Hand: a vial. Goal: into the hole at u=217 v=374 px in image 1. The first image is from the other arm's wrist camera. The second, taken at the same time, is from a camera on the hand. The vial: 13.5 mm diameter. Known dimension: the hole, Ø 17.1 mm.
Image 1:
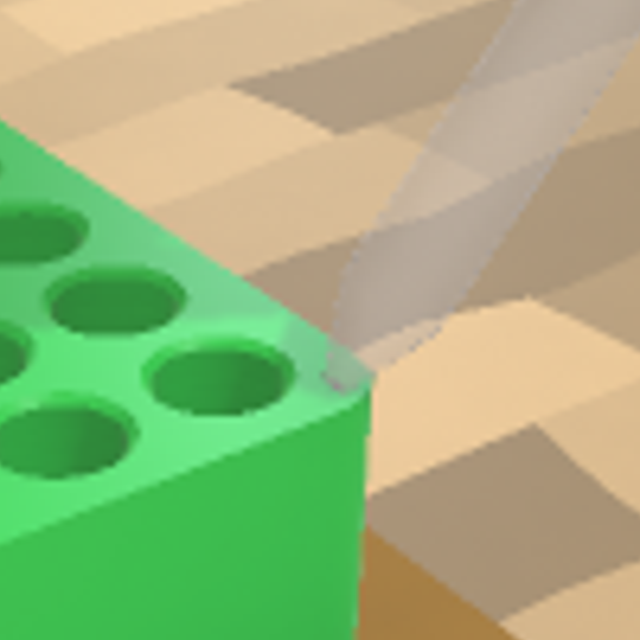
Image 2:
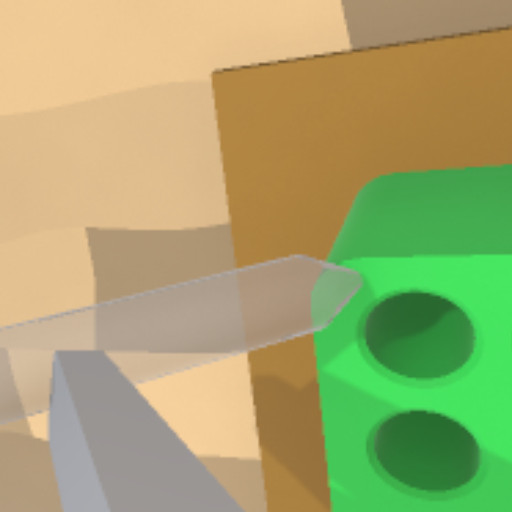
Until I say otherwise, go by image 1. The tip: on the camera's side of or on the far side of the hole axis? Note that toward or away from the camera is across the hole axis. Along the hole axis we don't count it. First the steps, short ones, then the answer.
Image 1: tip at [335, 385], hole at [217, 374]
Image 2: tip at [354, 279], hole at [417, 339]
Let g be the gap along the axis, d the offset away from image 1's camera, and s the offset to the right in image 1
s ≈ 14.5 mm
In image 1 it looks -1.3 mm out along the axis: 0.86 g + 0.52 d - 0.02 s = -1.3
In image 2 it looks -8.4 mm out along the axis: 0.44 g + 0.81 d - 0.4 s = -8.4
Solving: g = 1.1 mm, d = -3.8 mm
=> camera's side

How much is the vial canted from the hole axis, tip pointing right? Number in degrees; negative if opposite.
-30

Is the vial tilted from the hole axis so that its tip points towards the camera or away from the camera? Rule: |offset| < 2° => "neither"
towards
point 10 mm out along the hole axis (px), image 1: [218, 304]
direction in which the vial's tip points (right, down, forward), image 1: [-0.48, 0.78, 0.41]
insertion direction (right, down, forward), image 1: [0.06, 0.79, 0.61]
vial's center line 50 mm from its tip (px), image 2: [122, 342]
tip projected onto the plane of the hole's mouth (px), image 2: [355, 277]
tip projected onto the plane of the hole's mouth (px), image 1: [334, 393]

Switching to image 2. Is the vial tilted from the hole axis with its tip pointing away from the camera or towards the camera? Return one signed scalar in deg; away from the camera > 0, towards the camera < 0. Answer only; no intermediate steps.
-1

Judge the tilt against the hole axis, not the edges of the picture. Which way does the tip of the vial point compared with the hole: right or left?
Right

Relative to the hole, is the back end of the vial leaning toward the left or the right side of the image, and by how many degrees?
Toward the left side, 33 degrees

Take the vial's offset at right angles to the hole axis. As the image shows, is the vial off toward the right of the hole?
No

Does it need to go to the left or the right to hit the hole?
right
